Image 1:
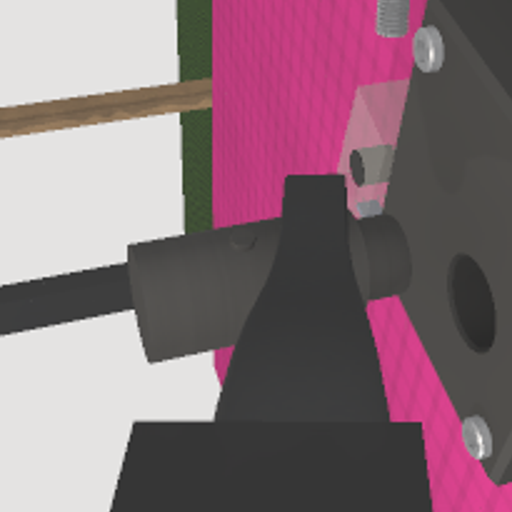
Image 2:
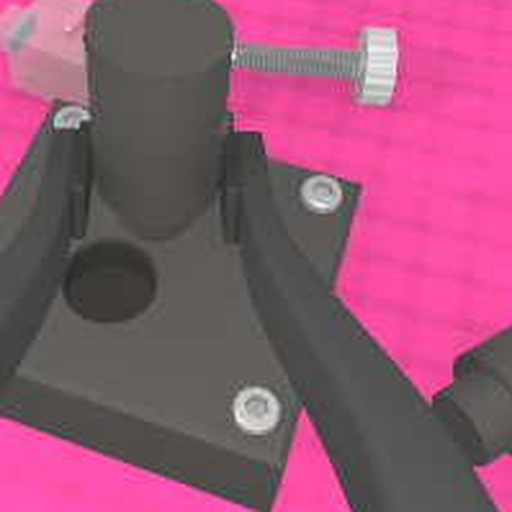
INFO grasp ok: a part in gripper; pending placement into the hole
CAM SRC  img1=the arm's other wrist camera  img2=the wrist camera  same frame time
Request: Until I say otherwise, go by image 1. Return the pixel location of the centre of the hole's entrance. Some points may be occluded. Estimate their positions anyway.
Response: (470, 303)
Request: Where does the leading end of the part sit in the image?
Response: (395, 253)
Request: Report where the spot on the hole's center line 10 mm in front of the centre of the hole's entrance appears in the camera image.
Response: (404, 317)
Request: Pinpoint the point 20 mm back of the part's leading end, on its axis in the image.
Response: (256, 281)
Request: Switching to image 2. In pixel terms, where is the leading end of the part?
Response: (155, 209)
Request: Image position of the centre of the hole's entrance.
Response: (109, 279)
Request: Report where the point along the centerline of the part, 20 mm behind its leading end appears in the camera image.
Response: (157, 117)
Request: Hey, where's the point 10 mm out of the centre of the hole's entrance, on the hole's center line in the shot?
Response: (107, 241)
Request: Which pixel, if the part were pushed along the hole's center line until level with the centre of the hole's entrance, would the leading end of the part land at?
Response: (154, 243)
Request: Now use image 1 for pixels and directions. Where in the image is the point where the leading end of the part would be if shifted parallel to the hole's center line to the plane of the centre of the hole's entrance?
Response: (452, 242)
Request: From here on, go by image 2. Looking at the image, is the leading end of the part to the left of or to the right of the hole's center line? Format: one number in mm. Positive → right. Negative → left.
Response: +6.6
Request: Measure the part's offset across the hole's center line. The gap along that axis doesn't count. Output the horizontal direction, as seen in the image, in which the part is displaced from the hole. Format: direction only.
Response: right
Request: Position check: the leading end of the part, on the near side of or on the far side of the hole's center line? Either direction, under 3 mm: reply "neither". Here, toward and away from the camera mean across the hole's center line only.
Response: far side
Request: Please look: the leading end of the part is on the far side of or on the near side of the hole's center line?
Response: far side
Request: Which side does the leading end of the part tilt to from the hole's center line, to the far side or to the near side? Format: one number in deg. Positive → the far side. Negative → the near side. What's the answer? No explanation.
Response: 0
